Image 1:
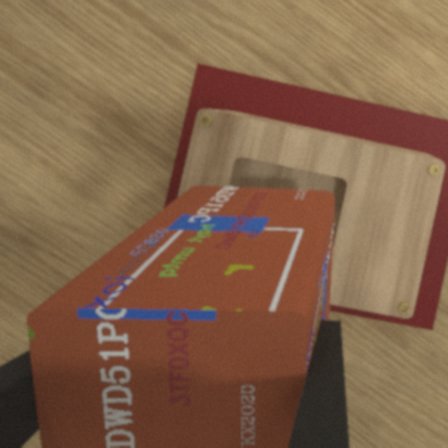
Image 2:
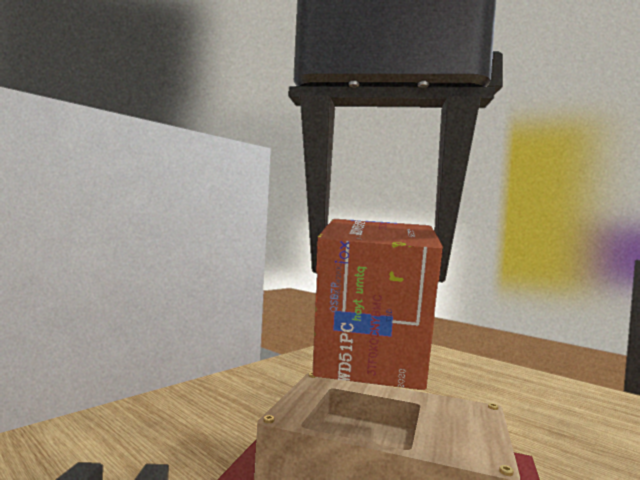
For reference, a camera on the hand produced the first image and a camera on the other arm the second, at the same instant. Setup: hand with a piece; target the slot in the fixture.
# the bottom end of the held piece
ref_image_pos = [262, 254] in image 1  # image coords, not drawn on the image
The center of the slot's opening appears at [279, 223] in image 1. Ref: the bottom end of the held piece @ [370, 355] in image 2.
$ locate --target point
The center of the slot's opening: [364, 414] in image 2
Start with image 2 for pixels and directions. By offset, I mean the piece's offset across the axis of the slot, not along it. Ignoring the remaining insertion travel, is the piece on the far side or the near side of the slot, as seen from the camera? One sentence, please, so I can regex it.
It is on the near side.
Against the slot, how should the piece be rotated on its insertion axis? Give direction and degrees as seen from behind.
Clockwise 9°
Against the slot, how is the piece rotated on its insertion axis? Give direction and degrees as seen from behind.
Anticlockwise 9°
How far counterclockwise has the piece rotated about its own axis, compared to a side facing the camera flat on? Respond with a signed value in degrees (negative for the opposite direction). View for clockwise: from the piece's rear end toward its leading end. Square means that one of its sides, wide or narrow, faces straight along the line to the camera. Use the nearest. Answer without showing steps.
0
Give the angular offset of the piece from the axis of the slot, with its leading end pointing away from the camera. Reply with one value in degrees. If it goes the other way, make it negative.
11
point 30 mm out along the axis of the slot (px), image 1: [263, 243]
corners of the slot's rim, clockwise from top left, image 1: [235, 155], [348, 179], [323, 291], [209, 269]
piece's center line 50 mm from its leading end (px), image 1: [213, 348]
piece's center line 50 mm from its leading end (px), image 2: [377, 270]
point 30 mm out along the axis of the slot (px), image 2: [367, 363]
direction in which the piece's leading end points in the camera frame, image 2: [-0.04, 0.97, 0.23]
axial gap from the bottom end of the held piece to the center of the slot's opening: 35.4 mm
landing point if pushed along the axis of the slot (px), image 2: [366, 417]
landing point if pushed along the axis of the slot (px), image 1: [281, 229]
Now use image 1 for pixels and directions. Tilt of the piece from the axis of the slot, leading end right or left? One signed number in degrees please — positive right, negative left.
0
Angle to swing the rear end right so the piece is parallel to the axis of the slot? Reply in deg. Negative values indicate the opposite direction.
0
